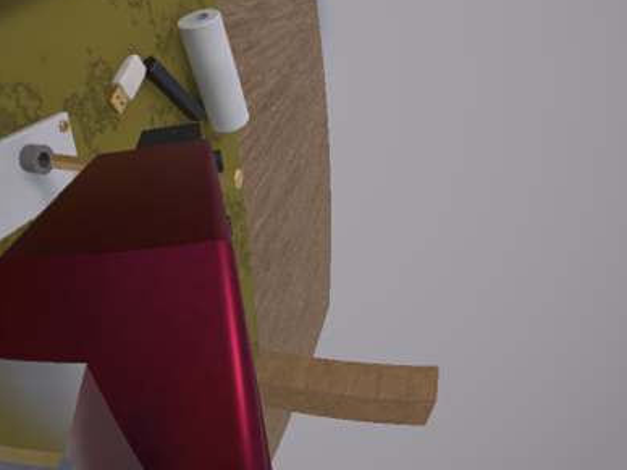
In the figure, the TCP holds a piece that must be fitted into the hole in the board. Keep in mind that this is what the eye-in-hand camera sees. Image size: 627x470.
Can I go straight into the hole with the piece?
Yes. It's lined up and straight, so guide it straight in.

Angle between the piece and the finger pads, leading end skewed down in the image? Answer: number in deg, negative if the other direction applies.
0
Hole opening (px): [44, 159]
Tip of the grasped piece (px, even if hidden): [55, 161]
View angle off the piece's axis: 44 degrees
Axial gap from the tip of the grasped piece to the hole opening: 8 mm
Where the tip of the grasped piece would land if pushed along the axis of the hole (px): [44, 159]
